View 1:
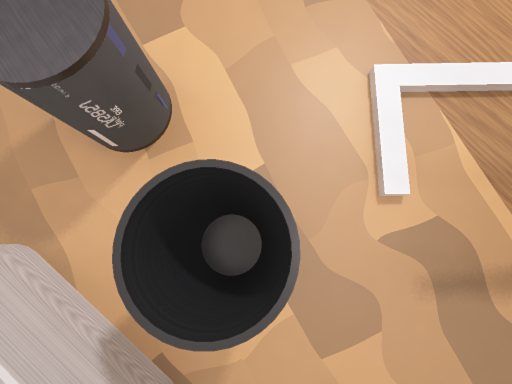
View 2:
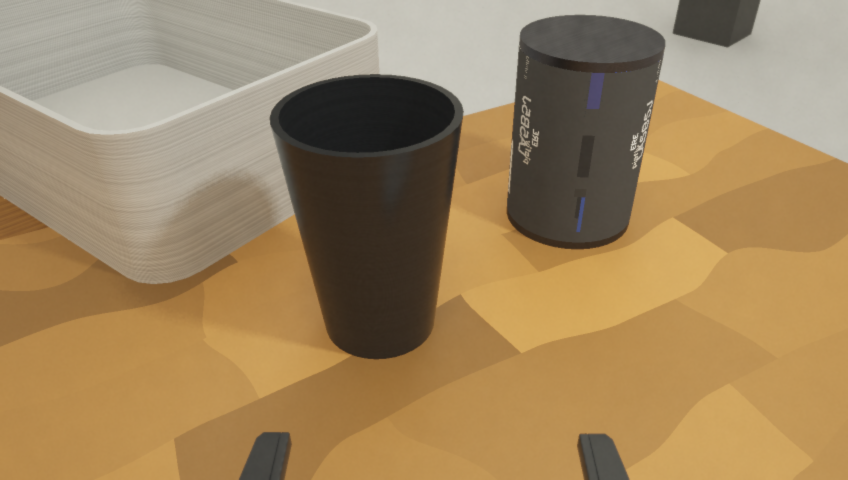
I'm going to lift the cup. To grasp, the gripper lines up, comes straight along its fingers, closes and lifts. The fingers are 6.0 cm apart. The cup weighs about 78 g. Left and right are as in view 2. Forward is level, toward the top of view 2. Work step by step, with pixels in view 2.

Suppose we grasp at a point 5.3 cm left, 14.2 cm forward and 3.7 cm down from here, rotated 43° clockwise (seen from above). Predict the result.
Open fingertips: (259, 188) and (350, 242)
Their height above the table: 7.5 cm
Way in: clear.
The fingers overlap it by 0.3 cm from their tips.
They only catch its edge, so the first finger pushes it aside.
Answer: A finger catches its edge, and pushes it aside.
